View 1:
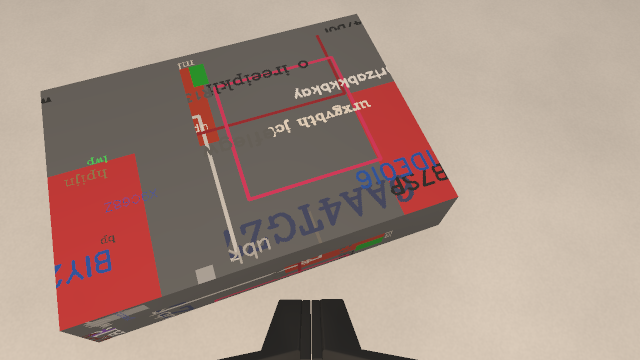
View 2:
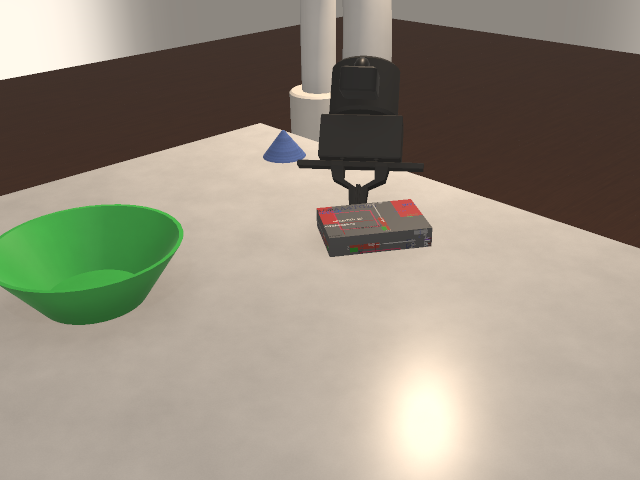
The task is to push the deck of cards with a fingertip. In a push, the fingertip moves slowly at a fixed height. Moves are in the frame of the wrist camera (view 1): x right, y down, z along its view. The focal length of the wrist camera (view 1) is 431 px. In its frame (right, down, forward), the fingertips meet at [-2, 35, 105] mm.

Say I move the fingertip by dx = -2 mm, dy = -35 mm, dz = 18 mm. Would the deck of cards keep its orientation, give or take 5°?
No.
